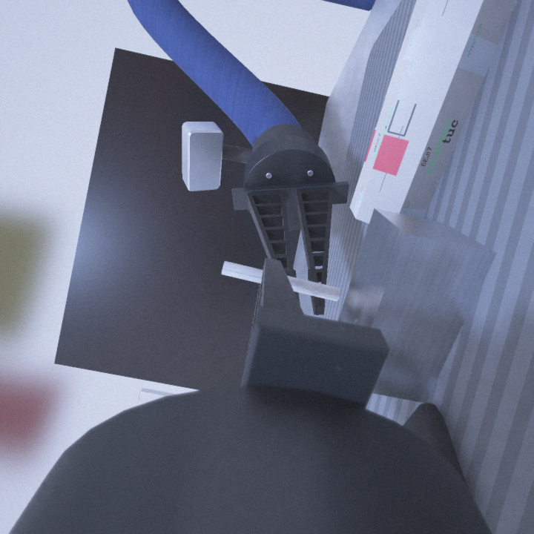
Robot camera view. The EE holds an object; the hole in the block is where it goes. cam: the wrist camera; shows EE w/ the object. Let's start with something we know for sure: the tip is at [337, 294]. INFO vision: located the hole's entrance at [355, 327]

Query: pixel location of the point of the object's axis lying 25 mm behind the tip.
[291, 283]

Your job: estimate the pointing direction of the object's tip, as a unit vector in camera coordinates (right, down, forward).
[0.97, 0.23, 0.06]

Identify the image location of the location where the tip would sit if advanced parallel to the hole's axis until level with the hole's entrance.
[342, 295]

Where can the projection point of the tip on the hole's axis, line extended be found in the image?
[349, 326]

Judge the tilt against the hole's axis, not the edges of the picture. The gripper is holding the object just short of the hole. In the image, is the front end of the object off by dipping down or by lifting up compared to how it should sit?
down

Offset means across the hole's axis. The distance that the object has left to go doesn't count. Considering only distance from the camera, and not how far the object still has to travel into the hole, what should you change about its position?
Move it closer to the camera

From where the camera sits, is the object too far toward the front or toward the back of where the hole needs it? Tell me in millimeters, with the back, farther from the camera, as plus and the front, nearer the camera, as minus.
+29 mm

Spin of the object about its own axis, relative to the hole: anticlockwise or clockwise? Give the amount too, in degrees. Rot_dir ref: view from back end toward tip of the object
Hard to tell from this view: somewhere between 24° clockwise and 6° anticlockwise. I'd look again from closer, or from another side.

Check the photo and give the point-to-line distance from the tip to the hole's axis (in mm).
32 mm
